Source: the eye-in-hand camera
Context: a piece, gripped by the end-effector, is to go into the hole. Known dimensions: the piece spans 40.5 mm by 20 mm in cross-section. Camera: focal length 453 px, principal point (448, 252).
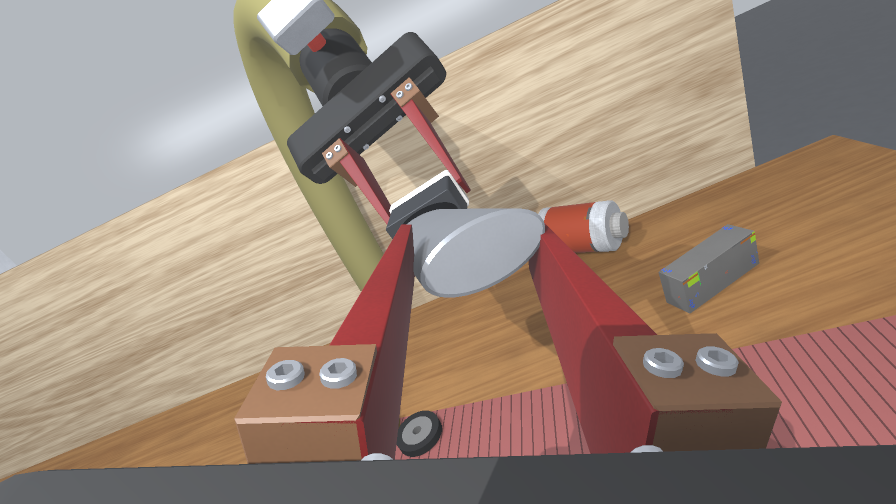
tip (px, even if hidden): (427, 231)
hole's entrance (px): (427, 225)
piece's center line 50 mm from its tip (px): (441, 236)
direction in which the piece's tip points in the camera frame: [-0.18, -0.09, 0.98]
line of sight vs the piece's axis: 8 degrees
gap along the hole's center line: 10.0 mm
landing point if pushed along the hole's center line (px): (427, 225)
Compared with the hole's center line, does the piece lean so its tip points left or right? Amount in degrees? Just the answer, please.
left, 8 degrees
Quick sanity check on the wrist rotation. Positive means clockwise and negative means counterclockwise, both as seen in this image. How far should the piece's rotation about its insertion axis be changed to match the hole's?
-8°
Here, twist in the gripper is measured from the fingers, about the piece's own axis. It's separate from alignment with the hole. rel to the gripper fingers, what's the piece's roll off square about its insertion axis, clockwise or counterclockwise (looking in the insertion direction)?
counterclockwise
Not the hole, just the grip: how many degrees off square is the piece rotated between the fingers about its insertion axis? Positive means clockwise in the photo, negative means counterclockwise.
-25°
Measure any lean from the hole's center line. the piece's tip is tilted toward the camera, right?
no
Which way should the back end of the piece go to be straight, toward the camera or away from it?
Away from the camera, by 20°.
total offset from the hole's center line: 0.3 mm
